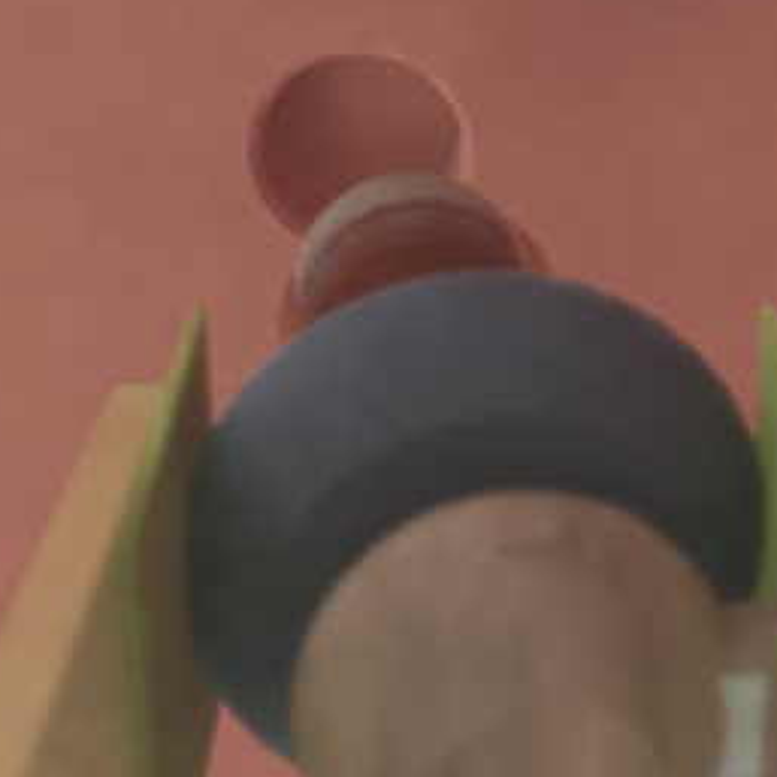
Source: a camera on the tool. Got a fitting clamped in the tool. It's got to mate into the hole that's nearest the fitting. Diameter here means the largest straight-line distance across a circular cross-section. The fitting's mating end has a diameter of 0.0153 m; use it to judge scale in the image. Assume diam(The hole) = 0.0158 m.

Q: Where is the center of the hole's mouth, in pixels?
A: (360, 153)
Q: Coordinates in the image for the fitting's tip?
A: (406, 269)
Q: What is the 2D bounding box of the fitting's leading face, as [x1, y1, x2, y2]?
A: [301, 173, 509, 362]
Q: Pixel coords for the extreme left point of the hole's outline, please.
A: (258, 140)
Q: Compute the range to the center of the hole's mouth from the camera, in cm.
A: 13.5 cm
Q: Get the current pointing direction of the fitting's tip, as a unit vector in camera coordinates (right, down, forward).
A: [-0.16, -0.35, 0.92]
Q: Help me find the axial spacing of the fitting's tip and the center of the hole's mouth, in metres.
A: 0.0157 m
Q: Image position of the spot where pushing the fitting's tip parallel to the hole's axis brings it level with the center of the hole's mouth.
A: (415, 176)
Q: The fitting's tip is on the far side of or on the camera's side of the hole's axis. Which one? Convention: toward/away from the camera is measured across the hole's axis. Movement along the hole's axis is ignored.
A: far side
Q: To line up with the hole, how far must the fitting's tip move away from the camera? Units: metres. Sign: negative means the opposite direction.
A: -0.0014
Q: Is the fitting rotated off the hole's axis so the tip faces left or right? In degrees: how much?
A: left, 9°
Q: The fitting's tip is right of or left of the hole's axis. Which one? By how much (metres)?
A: right, 0.0044 m
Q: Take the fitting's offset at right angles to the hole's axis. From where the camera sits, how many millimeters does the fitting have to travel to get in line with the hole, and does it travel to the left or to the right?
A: 4.4 mm, to the left
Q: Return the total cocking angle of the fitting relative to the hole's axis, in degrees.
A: 9°
